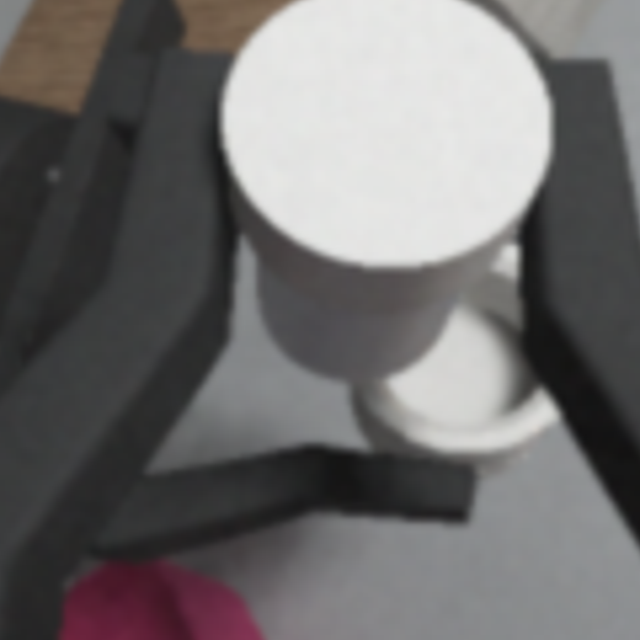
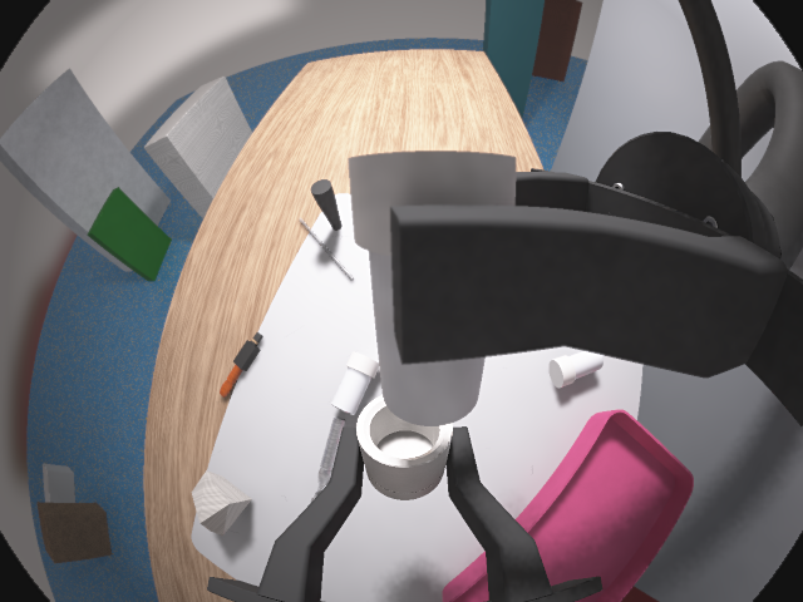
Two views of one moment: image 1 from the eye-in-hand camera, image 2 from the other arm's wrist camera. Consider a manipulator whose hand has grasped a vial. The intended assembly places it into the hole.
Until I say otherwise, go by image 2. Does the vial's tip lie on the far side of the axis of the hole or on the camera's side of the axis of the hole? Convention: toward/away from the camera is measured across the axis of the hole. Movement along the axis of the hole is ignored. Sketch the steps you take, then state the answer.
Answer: Image 2: tip at (430, 391), hole at (404, 425)
Image 1: tip at (354, 296), hole at (467, 340)
Let g be the gap along the axis, d the offset away from image 2's camera, and s the offset to the right in image 2
s ≈ 7.1 mm
In image 2 it looks 7.7 mm out along the axis: 0.58 g + 0.82 d - 0.05 s = 7.7
In image 1 it looks -14.0 mm across the axis (right is positive): 1.0 d + 0.04 s = -14.0
Solving: g = 34.1 mm, d = -14.3 mm
Final answer: camera's side
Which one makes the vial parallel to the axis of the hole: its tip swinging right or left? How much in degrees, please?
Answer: 1° left
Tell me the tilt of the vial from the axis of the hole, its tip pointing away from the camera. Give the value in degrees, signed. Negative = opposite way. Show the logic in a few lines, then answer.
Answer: If it were straight, the vial would be seen about 42° from end-on
It's seen about 45° from end-on
Its back end leans 45 - 42 = 3° away from the camera, so its tip points towards the camera
Final answer: -3
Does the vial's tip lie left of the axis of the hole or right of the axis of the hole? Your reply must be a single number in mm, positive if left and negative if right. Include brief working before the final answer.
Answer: Tip at (430, 391), hole at (404, 425)
Gap along the axis ≈ 34.1 mm
Pushed straight in, it lands at (424, 460)
Its miss has a component of 21.2 px right
Scale that way ≈ 2.99 px/mm
Offset = 21.2 / 2.99 = 7.1 mm
Final answer: -7.1
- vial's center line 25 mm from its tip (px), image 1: (368, 223)
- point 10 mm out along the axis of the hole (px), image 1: (472, 322)
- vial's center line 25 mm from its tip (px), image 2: (432, 295)
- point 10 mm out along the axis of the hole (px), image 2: (404, 407)
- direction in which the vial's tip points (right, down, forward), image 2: [0.04, 0.89, 0.45]
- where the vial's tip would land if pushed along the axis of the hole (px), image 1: (356, 364)
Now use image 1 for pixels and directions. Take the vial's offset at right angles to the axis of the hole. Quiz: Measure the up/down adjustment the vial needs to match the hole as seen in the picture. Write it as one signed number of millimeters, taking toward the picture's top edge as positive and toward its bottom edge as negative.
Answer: +3.4 mm
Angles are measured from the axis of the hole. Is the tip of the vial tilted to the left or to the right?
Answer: The tip is tilted to the left.
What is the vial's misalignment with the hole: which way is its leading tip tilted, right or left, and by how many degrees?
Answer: Left, 4 degrees
